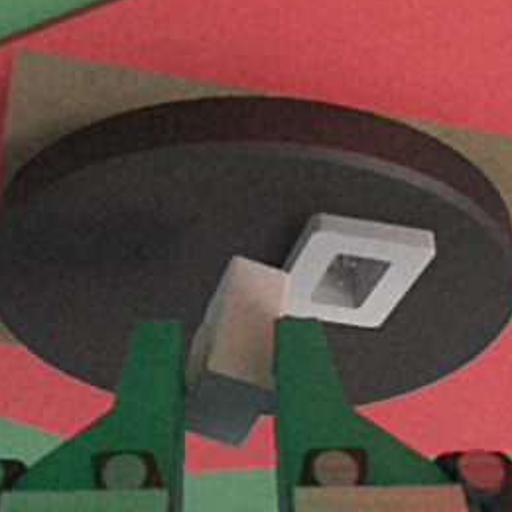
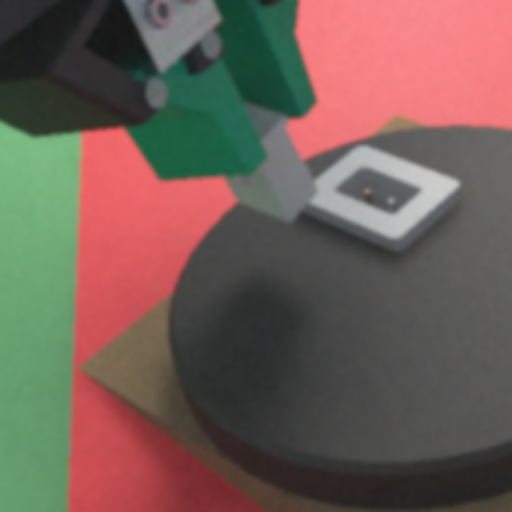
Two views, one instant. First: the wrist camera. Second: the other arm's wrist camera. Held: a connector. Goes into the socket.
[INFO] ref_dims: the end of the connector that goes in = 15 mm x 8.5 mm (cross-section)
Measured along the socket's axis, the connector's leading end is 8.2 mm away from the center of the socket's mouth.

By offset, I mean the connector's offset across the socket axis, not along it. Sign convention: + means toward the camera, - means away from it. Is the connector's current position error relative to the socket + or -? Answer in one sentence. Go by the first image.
The error is +.

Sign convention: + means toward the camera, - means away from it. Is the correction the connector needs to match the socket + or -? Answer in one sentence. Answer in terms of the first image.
The correction is -.

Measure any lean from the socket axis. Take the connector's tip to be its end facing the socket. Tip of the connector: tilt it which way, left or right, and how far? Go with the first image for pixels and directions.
9° to the left

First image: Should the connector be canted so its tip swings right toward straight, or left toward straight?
Left

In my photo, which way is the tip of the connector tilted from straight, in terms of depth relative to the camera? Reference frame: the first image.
Away from the camera

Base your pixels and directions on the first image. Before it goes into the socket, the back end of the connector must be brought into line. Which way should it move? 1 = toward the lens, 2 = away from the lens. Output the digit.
2

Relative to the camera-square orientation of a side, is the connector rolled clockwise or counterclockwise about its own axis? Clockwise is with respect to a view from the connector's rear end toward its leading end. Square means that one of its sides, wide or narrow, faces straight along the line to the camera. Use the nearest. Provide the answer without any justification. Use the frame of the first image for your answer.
clockwise

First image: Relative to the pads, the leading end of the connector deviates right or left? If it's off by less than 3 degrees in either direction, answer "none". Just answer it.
right

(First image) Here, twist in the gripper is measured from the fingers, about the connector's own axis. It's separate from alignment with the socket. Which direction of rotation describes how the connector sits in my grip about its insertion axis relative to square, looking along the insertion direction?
Clockwise

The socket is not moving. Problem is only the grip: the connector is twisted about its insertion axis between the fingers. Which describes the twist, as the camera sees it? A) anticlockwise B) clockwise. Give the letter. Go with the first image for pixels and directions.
B
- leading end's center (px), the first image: (247, 291)
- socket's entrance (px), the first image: (348, 282)
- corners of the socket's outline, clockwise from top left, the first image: (336, 252), (393, 261), (359, 309), (305, 301)
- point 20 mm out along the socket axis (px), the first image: (357, 407)
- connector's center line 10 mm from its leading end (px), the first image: (235, 352)
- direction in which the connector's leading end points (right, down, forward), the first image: [0.20, -0.63, 0.75]
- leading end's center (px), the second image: (277, 196)
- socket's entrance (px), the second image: (377, 189)
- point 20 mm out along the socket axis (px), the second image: (360, 102)
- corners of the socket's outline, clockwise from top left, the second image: (331, 190), (362, 165), (424, 189), (393, 215)
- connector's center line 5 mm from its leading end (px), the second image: (266, 177)
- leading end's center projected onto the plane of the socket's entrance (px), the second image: (286, 231)
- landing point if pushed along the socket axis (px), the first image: (248, 242)

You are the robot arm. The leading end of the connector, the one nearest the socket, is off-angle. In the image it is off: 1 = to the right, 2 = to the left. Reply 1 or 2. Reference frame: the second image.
1
